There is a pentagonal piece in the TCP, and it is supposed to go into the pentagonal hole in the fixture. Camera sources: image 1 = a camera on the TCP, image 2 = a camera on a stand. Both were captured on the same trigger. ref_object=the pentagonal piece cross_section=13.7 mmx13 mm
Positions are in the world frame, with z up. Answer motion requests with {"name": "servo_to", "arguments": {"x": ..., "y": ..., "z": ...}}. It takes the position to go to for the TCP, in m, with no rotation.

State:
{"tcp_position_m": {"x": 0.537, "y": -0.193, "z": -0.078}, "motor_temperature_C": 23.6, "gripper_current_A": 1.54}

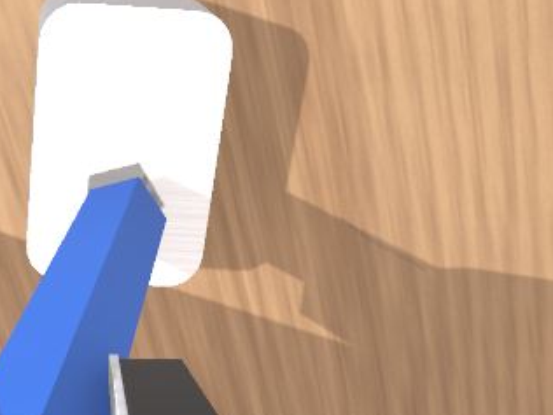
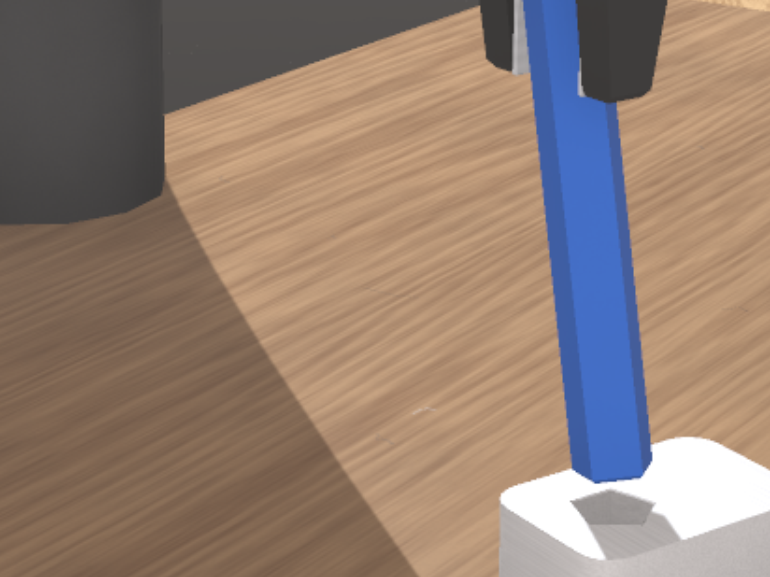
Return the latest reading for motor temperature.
23.6 C
